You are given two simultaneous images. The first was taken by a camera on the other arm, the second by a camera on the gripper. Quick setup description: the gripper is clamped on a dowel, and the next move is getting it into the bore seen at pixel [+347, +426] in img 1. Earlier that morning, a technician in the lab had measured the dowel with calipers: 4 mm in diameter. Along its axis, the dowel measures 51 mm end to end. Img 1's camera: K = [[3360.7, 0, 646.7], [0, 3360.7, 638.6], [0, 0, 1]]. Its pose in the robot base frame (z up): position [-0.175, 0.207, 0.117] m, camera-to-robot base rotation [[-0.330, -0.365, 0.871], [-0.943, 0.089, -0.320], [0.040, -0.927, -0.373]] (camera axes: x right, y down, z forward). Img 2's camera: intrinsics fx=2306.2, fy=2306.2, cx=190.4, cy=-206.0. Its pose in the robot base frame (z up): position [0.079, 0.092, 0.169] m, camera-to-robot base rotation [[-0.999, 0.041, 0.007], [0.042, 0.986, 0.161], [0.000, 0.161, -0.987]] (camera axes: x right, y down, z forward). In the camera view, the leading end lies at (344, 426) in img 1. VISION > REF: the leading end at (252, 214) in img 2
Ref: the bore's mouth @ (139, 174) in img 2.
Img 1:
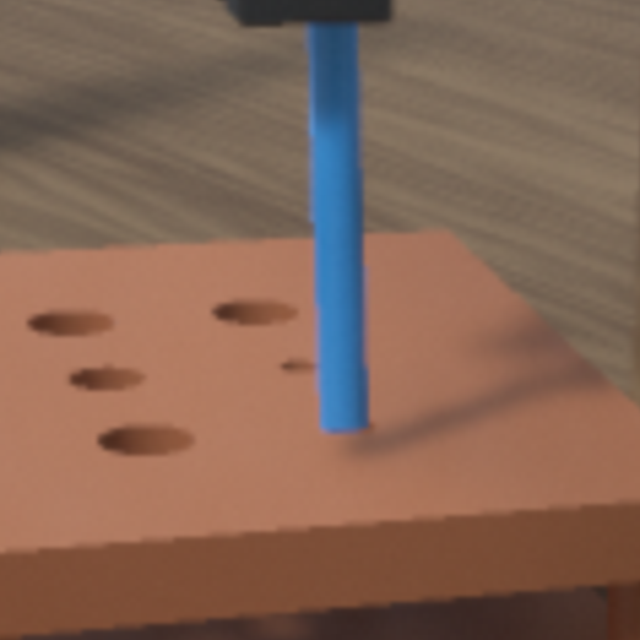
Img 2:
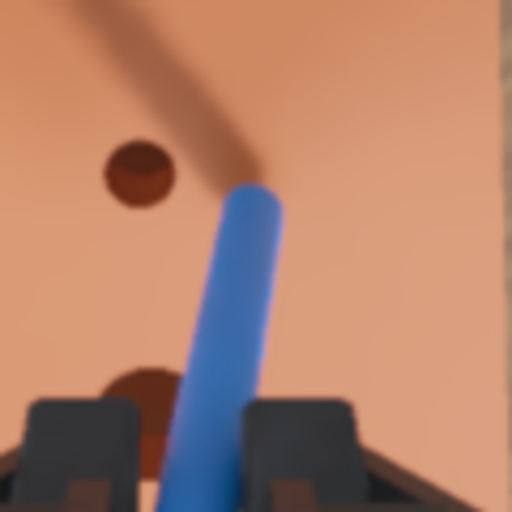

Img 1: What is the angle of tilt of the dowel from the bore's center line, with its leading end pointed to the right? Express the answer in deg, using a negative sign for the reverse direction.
2.0

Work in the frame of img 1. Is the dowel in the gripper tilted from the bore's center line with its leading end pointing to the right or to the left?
Right

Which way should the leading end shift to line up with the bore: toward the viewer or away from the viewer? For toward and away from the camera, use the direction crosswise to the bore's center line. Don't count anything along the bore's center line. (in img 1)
Away

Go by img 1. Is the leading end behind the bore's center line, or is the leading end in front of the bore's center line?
In front

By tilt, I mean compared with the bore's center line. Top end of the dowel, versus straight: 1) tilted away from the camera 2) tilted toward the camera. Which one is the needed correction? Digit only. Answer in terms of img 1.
2

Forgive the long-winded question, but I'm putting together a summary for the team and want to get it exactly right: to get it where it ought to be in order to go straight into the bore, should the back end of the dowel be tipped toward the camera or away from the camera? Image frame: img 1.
Toward
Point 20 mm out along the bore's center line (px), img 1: (349, 192)
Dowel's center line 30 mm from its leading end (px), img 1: (333, 54)
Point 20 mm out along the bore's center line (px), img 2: (131, 291)
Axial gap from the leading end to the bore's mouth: 2.5 mm
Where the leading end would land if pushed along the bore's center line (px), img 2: (251, 201)
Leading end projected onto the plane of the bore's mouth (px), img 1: (344, 454)
